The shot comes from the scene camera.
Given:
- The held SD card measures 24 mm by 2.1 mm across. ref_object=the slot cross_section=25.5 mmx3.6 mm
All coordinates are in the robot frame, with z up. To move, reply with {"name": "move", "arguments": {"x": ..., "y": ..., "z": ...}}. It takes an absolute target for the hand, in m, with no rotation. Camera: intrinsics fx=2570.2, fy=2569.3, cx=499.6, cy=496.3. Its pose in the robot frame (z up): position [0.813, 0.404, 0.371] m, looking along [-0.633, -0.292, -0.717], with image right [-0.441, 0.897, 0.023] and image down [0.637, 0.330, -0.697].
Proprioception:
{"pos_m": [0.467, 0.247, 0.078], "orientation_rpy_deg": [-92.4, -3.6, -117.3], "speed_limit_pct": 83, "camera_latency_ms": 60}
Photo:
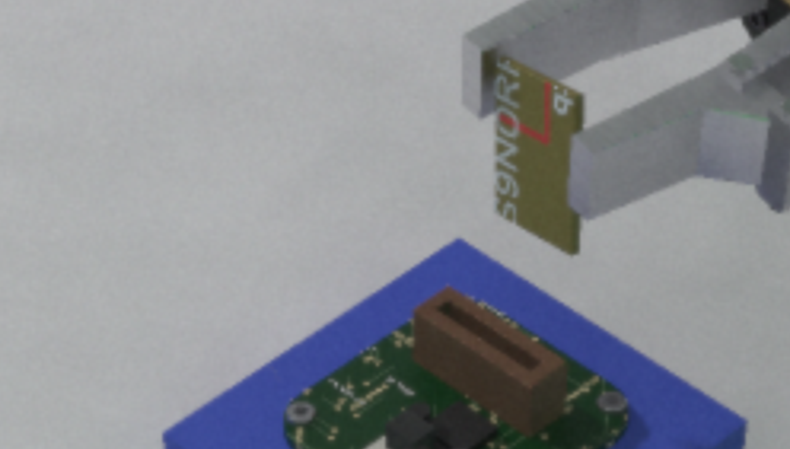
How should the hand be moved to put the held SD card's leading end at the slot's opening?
{"name": "move", "arguments": {"x": 0.472, "y": 0.240, "z": 0.053}}
